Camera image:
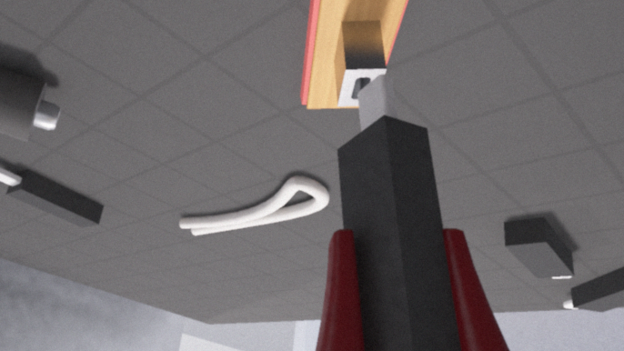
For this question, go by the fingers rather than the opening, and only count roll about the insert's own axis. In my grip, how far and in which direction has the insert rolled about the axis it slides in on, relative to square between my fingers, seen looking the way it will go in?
29° clockwise
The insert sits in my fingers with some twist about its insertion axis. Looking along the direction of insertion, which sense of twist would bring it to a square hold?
Counterclockwise
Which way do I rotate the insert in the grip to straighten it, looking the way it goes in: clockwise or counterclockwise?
counterclockwise
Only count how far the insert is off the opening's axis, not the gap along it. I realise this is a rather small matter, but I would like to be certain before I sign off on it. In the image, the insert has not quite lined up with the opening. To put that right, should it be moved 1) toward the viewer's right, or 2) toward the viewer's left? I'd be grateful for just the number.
2
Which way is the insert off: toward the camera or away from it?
Toward the camera, 10.8 mm.
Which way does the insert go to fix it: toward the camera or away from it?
Away from the camera, 10.8 mm.
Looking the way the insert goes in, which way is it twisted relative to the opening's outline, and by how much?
Clockwise, 29°
